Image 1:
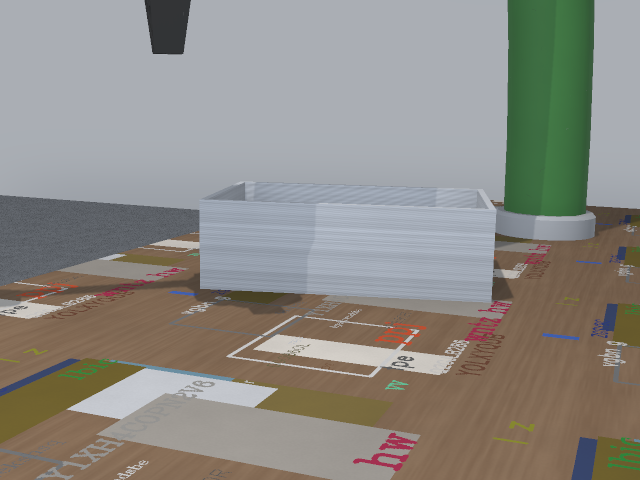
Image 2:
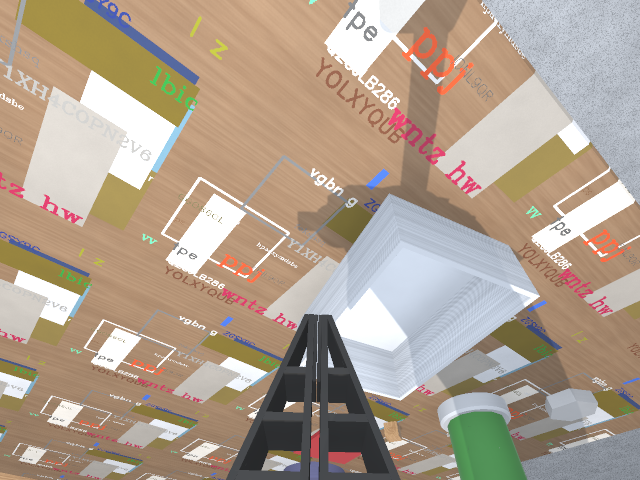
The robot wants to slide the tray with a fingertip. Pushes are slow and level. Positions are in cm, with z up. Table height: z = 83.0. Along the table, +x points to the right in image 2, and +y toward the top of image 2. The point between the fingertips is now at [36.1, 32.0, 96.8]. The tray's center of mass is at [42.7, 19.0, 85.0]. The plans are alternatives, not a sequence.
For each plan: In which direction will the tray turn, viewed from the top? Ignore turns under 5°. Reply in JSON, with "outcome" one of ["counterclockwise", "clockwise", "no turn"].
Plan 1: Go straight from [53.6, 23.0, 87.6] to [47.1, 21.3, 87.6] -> {"outcome": "counterclockwise"}
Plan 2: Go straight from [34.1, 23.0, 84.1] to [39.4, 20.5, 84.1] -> {"outcome": "no turn"}
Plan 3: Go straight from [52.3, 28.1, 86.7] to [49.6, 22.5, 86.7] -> {"outcome": "clockwise"}
